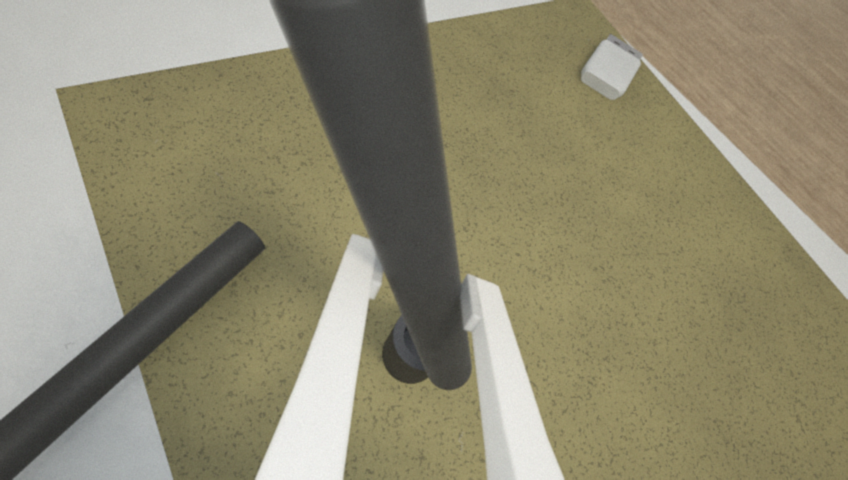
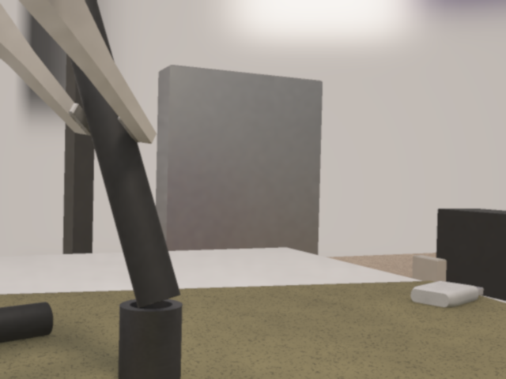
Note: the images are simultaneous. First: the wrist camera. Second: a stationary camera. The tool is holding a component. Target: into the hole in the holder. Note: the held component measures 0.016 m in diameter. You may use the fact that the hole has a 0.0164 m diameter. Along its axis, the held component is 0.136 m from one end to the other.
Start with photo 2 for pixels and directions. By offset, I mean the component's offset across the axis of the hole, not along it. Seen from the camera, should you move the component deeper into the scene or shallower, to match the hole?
Deeper
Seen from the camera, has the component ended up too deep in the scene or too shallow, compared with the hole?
Too shallow
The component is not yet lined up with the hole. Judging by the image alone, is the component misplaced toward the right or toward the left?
Toward the right
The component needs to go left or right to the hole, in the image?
Left
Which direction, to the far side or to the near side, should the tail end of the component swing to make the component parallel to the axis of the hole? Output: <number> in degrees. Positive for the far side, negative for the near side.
-12.8
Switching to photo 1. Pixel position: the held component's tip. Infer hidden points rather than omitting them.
(448, 367)
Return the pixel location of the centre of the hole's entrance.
(425, 337)
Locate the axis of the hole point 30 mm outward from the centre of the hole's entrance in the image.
(447, 312)
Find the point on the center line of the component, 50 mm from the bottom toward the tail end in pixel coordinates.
(433, 308)
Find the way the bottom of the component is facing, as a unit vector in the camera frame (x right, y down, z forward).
[0.13, 0.54, 0.83]
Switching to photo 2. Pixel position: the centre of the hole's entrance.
(151, 304)
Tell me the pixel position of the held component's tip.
(159, 301)
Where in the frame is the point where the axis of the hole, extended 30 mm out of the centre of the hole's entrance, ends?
(152, 226)
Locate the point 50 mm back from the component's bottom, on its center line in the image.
(123, 172)
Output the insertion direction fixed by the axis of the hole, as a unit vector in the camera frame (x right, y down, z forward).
[-0.02, 1.00, 0.02]
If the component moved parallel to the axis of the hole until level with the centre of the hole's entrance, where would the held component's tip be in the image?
(159, 312)
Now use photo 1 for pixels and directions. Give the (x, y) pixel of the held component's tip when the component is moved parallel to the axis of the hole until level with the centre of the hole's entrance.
(446, 369)
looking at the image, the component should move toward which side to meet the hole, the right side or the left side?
the left side
